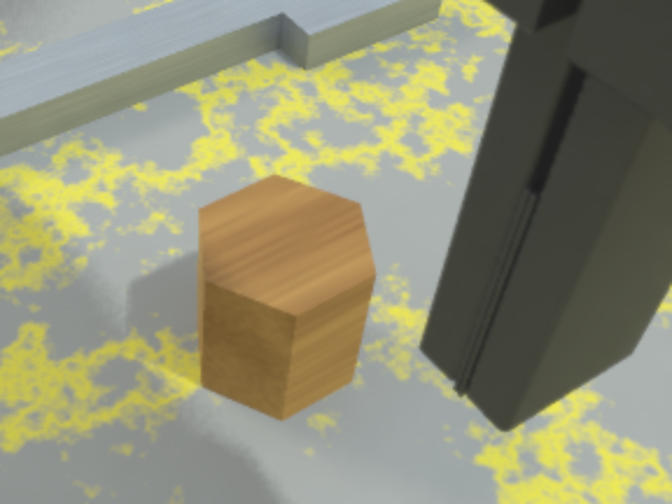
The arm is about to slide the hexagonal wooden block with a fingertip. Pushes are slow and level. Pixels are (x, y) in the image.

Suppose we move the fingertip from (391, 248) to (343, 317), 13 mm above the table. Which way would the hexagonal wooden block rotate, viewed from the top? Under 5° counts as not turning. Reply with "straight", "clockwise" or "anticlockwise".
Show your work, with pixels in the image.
In the image, it goes mostly down.
The center of mass is at (278, 298). Projected to the push's height, it's at (276, 314).
The push's line passes right of the center of mass.
Pushing down, right of the center of mass, turns it clockwise.
Answer: clockwise
